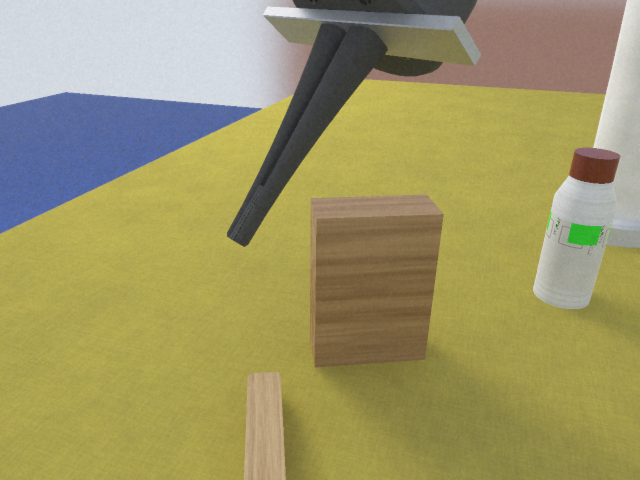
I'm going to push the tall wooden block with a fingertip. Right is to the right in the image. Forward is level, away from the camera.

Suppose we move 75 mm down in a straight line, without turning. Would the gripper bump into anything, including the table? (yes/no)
yes
